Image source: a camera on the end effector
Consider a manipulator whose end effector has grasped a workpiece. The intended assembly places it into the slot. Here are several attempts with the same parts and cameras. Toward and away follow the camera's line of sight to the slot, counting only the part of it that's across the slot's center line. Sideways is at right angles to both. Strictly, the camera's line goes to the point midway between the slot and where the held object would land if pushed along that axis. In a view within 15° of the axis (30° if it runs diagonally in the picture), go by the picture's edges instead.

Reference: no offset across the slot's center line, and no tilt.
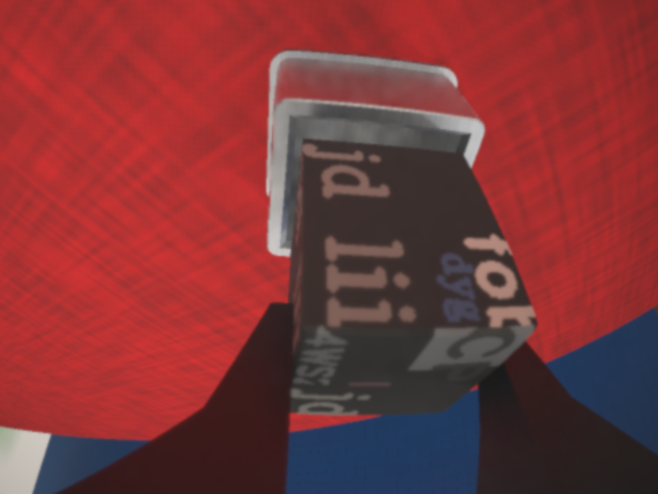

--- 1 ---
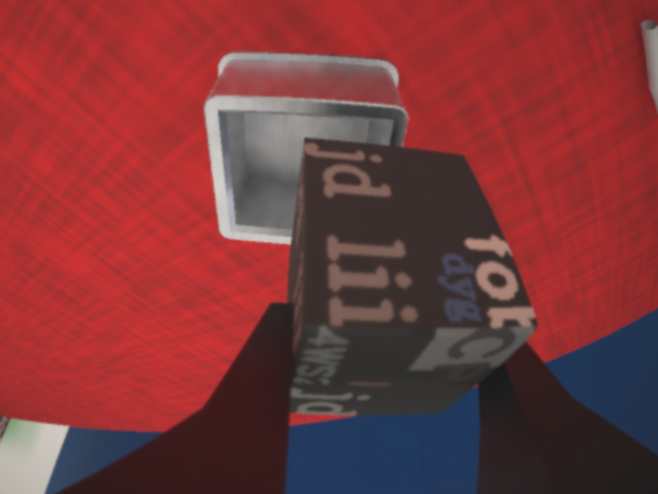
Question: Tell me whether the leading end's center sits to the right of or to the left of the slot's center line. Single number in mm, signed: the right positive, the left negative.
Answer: 18.2

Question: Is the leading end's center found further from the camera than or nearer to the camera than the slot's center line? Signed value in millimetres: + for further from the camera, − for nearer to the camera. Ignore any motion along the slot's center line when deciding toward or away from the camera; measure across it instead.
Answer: -1.1

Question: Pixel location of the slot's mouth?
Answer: (302, 183)

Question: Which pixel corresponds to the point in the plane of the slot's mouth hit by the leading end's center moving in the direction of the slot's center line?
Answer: (367, 179)

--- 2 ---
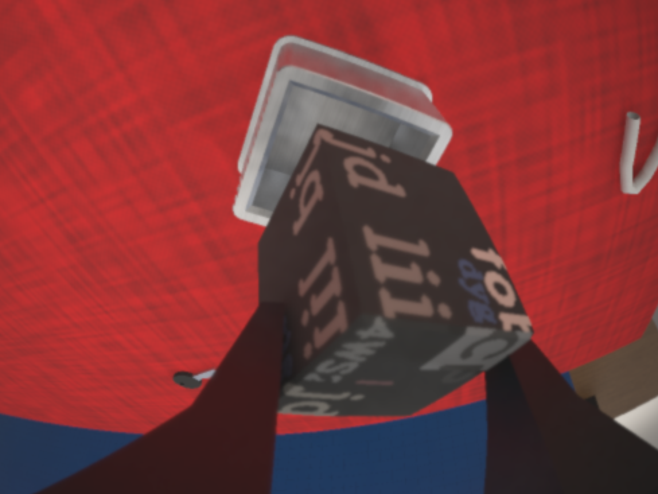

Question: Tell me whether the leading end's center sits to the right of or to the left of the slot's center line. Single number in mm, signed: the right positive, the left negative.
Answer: 2.8

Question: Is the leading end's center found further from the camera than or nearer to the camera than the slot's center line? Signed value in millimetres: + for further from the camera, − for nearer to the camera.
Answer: -0.2

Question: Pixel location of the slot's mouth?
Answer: (338, 175)

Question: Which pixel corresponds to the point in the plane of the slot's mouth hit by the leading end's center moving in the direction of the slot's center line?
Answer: (348, 173)

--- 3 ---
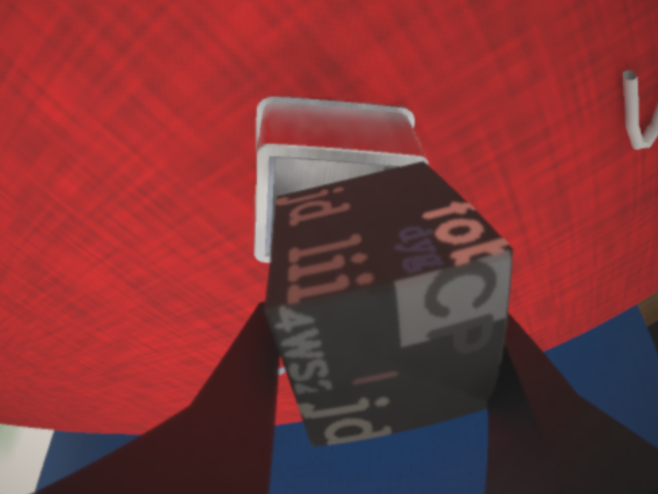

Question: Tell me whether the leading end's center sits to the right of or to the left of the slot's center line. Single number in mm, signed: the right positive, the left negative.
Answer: 7.7

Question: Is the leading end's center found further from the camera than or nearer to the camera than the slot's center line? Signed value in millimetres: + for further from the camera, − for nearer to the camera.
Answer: -9.5

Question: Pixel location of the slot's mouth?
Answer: (334, 216)

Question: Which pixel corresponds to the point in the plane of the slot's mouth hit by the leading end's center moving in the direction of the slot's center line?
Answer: (355, 191)

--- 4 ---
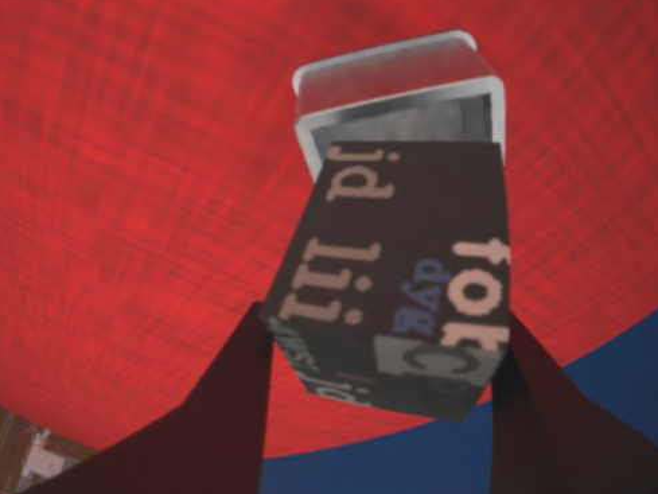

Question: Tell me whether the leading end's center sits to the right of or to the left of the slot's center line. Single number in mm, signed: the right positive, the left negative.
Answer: 0.2

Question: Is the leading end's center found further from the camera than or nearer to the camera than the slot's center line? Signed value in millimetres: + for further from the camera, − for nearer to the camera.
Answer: 0.2

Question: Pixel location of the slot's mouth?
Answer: (413, 182)

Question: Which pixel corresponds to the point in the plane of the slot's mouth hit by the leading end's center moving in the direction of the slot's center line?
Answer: (414, 182)
